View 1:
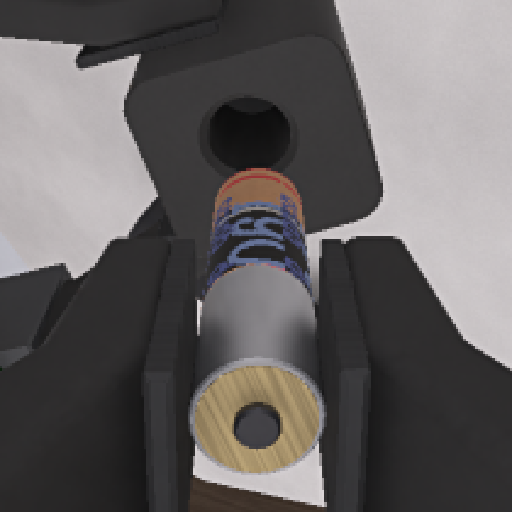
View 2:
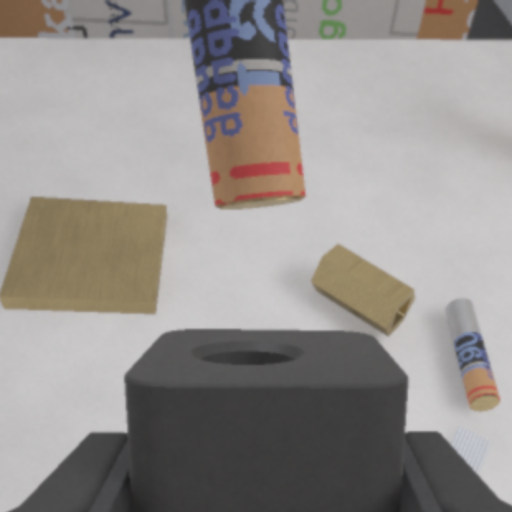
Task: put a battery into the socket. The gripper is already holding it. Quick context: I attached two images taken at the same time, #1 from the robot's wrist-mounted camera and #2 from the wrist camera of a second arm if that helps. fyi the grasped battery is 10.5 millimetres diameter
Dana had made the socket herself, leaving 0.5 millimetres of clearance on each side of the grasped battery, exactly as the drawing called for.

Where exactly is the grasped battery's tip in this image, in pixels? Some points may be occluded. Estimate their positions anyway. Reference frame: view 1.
(258, 208)

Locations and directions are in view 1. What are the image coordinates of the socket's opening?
(249, 138)

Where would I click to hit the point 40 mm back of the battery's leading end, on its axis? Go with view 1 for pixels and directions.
(257, 391)

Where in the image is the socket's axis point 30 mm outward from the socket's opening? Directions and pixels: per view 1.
(244, 258)

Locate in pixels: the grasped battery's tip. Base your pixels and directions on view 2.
(261, 204)

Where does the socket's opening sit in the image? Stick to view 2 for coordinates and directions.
(248, 351)

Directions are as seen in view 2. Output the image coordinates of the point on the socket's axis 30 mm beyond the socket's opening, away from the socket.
(246, 77)

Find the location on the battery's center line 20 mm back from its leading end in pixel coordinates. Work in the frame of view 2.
(235, 11)

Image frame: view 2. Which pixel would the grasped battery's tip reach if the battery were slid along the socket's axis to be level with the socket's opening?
(261, 350)

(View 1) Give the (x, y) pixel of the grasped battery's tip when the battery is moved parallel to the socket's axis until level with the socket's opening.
(259, 146)

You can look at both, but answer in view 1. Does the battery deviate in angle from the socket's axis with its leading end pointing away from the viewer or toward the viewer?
away

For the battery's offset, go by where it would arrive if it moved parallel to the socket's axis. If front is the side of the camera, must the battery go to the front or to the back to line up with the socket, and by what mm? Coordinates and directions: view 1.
To the front, 1.1 mm.

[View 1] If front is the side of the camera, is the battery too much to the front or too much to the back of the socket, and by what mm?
Too much to the back, 1.1 mm.

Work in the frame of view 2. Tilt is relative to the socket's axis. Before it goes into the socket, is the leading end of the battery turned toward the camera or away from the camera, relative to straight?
toward

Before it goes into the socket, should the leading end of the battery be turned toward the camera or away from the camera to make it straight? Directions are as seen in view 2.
away

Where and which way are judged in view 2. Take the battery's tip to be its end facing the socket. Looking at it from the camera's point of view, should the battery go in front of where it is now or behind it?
front

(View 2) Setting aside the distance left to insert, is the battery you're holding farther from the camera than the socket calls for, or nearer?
Farther
